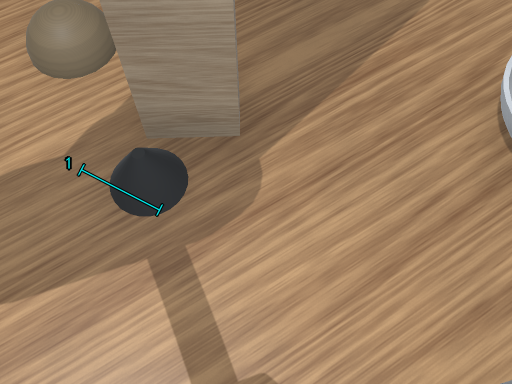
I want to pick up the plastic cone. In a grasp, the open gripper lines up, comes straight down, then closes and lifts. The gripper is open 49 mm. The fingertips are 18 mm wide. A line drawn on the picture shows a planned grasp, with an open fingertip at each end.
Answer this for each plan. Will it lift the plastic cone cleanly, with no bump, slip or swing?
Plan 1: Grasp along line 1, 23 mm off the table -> No
